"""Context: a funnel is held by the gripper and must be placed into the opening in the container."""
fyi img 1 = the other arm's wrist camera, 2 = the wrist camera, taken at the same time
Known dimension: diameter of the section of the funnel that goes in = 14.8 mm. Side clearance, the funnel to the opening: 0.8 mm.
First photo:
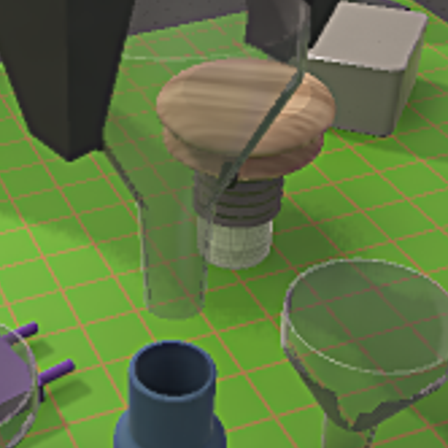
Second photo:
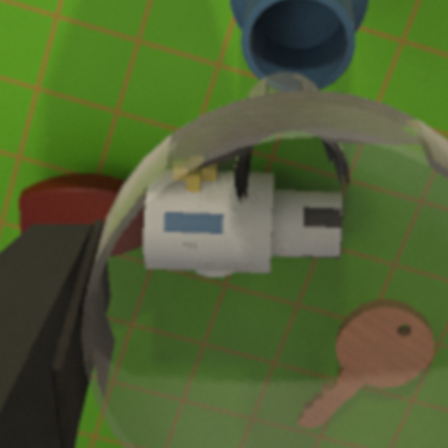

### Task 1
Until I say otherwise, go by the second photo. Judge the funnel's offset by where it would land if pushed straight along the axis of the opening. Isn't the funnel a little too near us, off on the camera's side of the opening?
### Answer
No

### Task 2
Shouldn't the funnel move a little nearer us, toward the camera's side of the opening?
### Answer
Yes

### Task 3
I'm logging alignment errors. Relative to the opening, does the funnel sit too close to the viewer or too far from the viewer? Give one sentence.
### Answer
It sits too far from the viewer.

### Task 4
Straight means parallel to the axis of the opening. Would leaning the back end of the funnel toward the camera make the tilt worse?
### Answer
Yes

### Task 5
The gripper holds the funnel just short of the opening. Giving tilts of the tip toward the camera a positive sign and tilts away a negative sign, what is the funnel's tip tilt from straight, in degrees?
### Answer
-5°

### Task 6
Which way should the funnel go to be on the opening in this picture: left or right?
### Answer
right

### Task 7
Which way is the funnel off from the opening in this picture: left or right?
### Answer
left

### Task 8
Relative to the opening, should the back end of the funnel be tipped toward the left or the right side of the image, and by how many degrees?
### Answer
Toward the left side, 3 degrees

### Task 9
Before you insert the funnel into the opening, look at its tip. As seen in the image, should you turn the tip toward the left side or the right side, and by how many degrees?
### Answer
The right side, 3 degrees

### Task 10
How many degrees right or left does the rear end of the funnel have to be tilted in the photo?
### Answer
3° left.
